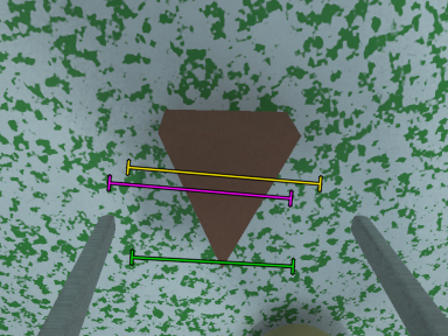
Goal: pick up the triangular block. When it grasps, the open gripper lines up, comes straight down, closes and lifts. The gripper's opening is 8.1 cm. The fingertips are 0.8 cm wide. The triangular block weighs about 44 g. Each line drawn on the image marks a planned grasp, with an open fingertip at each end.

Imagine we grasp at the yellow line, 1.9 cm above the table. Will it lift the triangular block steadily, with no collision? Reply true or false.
true
